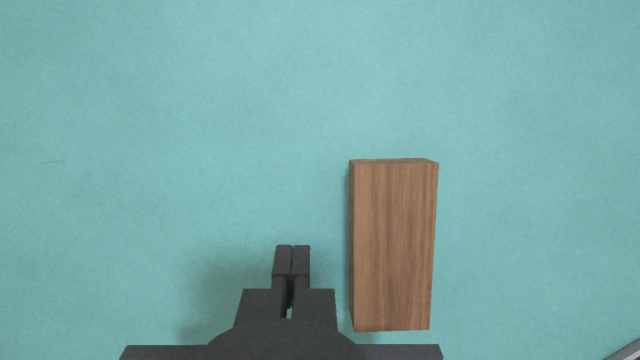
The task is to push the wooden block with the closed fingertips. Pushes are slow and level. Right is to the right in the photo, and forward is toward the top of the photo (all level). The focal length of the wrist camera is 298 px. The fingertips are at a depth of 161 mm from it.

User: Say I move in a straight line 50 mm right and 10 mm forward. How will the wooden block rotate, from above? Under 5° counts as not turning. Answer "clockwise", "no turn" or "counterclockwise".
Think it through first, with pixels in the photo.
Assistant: The push goes from [293, 261] to [386, 244].
In the photo, it goes mostly right.
The center of mass is at [389, 244].
The push's line passes through the center of mass.
Pushing right, through the center of mass, slides it with almost no turn.
Answer: no turn

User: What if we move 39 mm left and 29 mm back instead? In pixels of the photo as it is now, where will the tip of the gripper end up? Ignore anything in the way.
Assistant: [224, 310]
